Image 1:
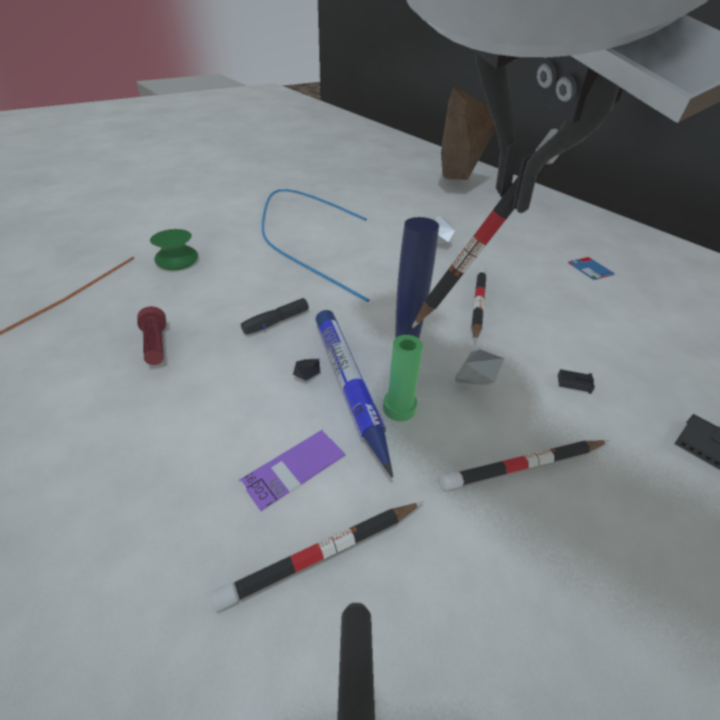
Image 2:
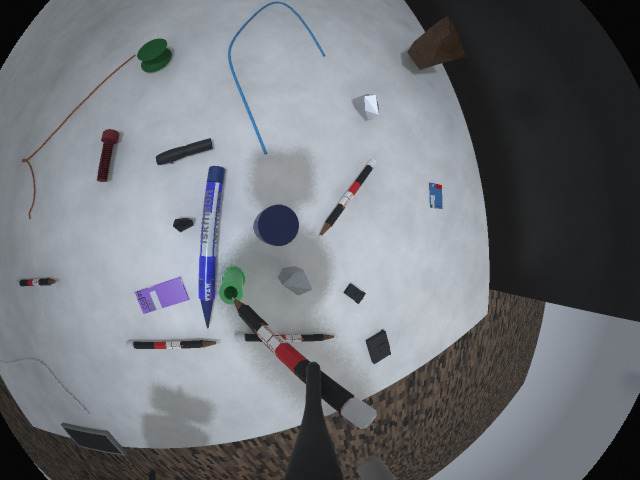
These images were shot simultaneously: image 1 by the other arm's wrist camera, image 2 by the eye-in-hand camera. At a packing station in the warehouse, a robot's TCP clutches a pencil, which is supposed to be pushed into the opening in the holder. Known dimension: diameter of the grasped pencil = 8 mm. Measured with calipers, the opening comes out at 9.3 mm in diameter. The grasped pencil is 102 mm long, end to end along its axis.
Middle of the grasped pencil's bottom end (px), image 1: [412, 327]
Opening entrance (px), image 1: [407, 344]
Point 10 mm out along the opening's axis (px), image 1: [409, 329]
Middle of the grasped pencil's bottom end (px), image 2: [232, 297]
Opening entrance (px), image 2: [230, 293]
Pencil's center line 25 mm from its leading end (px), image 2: [250, 317]
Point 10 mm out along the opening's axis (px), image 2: [230, 297]
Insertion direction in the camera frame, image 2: [-0.31, -0.05, 0.95]
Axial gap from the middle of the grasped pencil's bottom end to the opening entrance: 11.0 mm
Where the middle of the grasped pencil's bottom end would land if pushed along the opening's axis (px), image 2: [233, 293]
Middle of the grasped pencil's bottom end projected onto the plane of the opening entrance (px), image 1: [410, 343]
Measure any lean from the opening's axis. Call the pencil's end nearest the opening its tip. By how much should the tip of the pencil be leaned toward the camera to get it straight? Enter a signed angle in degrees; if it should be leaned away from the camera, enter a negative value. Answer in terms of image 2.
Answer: -5°
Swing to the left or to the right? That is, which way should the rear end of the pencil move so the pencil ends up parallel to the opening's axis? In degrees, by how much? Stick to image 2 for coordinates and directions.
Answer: 25° left
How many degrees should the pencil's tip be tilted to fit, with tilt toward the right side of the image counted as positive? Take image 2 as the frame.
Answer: 25°
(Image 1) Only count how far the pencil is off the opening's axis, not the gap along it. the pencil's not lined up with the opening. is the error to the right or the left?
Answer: to the right
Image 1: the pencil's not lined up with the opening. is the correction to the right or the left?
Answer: to the left
